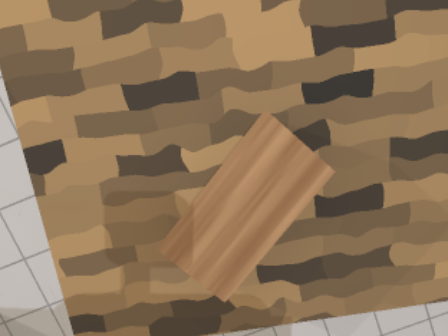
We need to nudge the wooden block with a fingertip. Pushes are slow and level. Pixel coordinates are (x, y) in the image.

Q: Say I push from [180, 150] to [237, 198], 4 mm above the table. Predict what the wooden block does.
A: It slides along with almost no turn.
